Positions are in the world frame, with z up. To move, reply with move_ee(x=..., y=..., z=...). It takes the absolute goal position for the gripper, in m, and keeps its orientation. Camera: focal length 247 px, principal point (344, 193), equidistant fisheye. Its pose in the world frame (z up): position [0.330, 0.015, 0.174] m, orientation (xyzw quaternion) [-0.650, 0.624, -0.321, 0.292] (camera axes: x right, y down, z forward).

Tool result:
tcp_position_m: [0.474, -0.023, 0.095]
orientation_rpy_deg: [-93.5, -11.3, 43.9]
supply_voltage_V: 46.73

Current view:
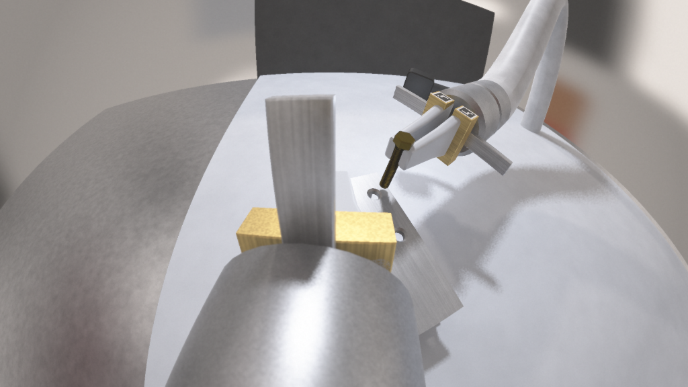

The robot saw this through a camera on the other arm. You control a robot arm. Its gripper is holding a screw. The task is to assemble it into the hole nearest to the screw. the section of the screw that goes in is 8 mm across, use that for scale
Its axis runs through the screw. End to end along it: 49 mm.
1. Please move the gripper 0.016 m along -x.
move_ee(x=0.458, y=-0.023, z=0.095)
